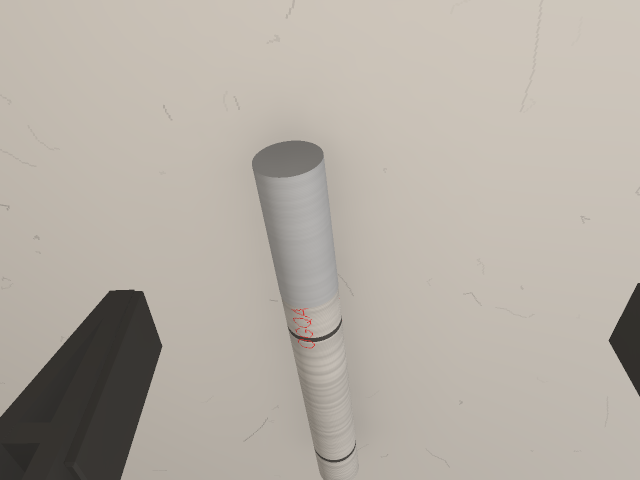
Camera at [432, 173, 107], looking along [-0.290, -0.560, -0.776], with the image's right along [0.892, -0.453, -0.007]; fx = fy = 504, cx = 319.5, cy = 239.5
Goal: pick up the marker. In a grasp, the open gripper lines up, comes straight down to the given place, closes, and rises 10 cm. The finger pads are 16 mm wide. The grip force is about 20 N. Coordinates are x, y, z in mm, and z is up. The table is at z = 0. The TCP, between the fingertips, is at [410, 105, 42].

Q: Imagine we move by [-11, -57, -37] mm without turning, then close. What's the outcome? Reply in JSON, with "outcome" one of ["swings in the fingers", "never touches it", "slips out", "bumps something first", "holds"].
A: {"outcome": "holds"}

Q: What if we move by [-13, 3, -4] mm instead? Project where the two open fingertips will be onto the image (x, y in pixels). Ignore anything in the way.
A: [97, 312] and [538, 306]
